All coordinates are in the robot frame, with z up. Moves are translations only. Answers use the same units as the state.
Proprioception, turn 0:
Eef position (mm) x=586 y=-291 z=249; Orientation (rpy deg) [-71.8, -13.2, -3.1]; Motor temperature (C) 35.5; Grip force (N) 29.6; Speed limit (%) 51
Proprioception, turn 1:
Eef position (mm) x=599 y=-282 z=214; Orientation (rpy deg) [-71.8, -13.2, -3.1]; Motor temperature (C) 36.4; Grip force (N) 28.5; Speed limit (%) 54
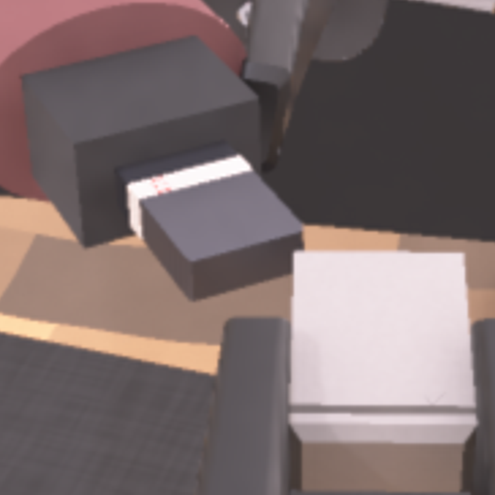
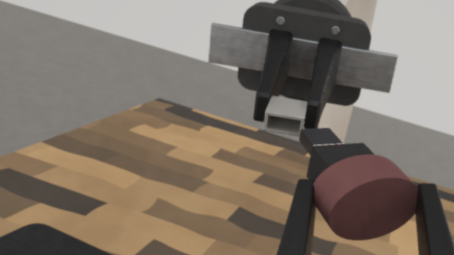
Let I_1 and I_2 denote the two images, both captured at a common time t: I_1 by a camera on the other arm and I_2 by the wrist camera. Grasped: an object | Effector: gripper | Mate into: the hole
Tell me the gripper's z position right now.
214
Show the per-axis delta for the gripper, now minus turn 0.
x=13 y=9 z=-35
